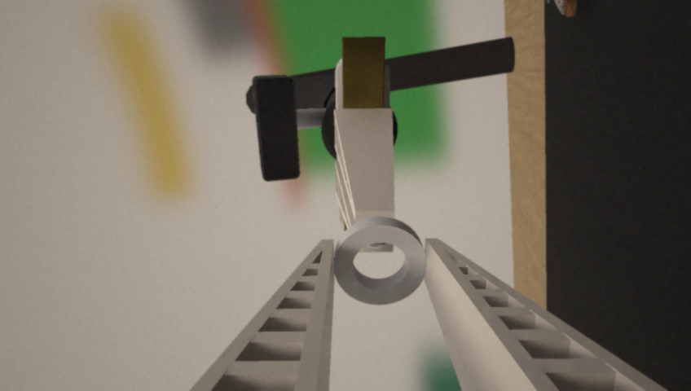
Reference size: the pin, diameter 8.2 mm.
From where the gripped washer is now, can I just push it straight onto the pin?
Yes. It's lined up and straight, so guide it straight on.
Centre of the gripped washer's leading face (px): (378, 256)
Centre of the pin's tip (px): (375, 240)
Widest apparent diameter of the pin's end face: 14 px
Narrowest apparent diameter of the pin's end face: 13 px
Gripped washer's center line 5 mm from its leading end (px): (379, 265)
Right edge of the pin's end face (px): (382, 239)
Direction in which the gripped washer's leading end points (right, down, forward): [0.01, -0.38, 0.93]
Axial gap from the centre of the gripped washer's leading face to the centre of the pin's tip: 6.2 mm
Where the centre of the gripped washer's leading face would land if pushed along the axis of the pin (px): (377, 246)
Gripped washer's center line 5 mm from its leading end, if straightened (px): (380, 265)
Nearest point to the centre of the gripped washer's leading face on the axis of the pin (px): (376, 250)
